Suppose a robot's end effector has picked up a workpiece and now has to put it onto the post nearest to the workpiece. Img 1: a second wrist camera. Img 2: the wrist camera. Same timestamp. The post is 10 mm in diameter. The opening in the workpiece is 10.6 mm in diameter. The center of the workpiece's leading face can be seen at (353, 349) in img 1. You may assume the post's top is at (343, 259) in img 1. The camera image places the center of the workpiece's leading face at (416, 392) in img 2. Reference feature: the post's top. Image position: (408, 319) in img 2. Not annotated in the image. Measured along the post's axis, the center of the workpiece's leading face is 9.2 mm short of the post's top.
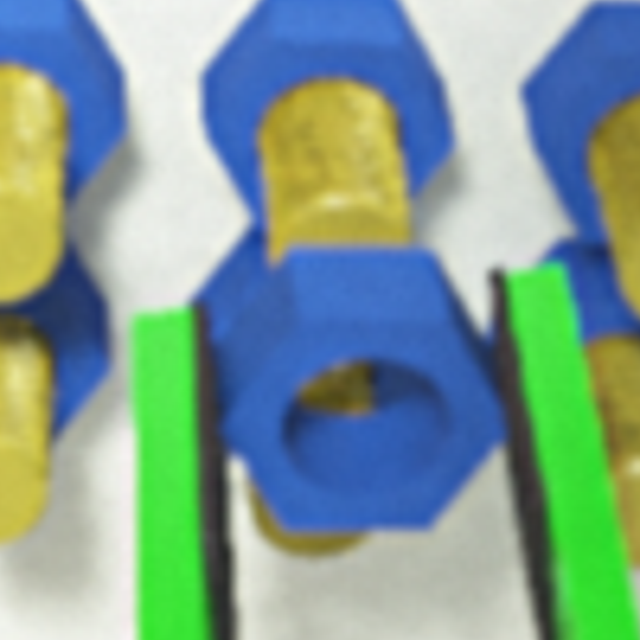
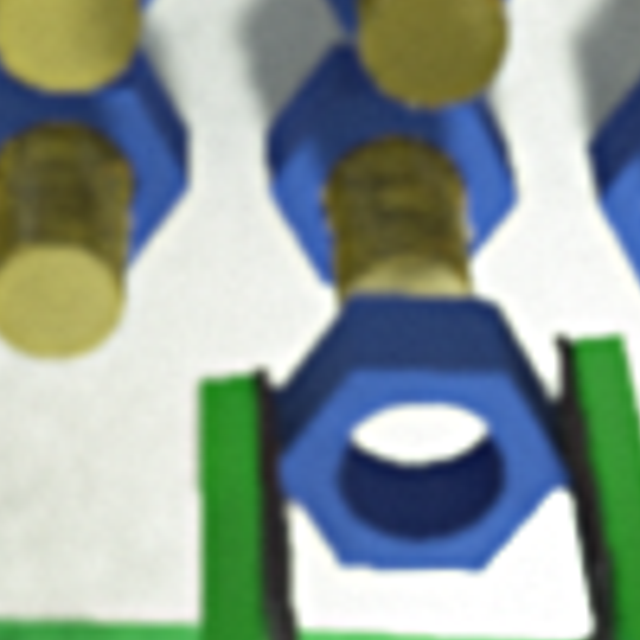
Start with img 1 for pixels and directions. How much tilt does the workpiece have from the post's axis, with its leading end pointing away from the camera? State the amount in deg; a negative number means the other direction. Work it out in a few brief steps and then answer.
Leading end at (353, 349)
10 mm back along its center line: (368, 442)
If it were straight, that would be at (364, 446)
The difference has a component of 2.9 px towards the camera
At about 12.87 px/mm, that's 2.9 / 12.87 = 0.2 mm
Its back end leans asin(0.2 / 10) = 1° that way, so its leading end points away from the camera
Answer: 1
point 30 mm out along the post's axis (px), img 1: (376, 552)
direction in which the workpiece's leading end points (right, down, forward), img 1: [-0.07, -0.46, 0.89]
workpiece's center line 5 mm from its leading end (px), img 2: (419, 441)
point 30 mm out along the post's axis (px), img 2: (441, 612)
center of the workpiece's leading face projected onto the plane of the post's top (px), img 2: (407, 311)
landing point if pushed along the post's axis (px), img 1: (344, 267)
